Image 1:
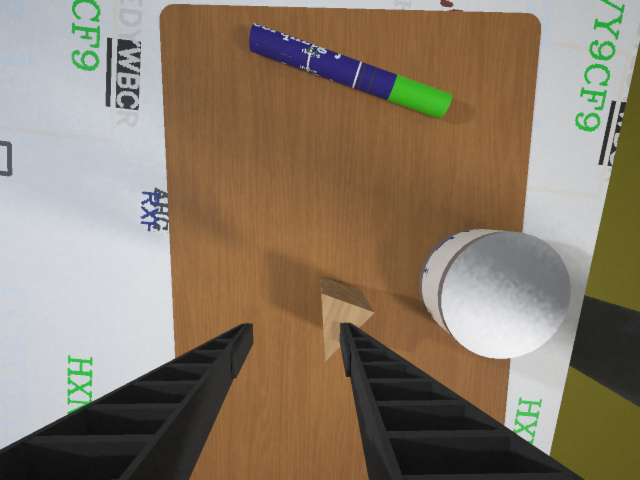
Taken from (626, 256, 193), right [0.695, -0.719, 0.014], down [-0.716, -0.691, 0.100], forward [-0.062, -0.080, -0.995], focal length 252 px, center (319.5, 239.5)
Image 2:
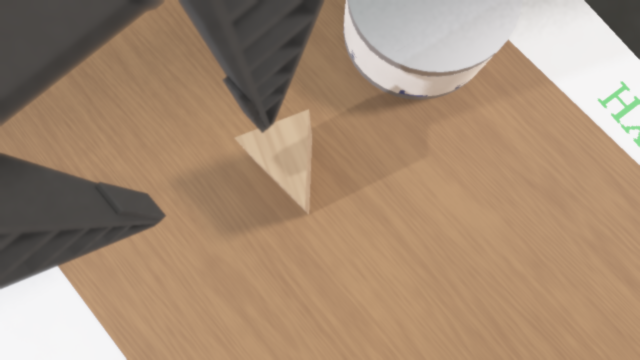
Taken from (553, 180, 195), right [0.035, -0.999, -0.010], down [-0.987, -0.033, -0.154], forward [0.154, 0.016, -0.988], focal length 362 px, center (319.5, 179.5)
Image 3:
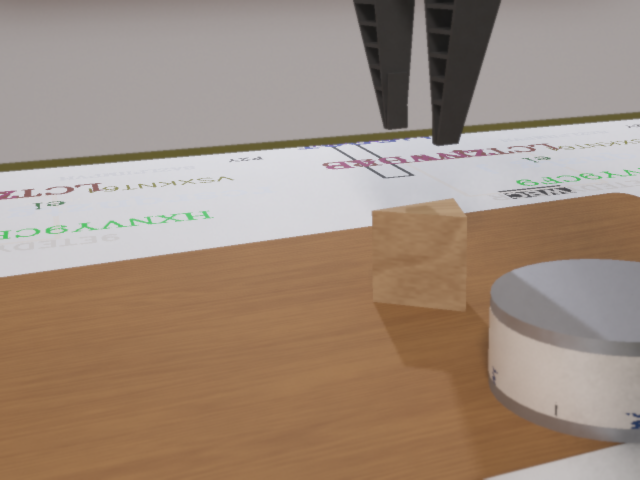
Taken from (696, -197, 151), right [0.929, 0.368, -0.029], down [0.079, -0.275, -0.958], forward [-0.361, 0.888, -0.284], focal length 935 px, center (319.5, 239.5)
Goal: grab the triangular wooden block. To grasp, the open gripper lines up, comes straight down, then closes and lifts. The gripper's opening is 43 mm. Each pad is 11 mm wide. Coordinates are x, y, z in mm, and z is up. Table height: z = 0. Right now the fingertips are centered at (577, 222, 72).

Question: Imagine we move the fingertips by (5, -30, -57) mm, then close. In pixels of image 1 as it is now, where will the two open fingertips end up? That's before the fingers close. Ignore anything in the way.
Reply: (308, 319) and (366, 319)

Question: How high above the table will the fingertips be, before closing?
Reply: 15 mm

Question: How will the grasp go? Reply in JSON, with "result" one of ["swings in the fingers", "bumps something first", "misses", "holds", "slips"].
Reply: {"result": "holds"}

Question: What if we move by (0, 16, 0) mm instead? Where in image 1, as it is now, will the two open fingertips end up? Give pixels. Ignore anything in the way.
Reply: (228, 311) and (315, 310)

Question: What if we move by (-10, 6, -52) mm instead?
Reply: (256, 303) and (317, 302)
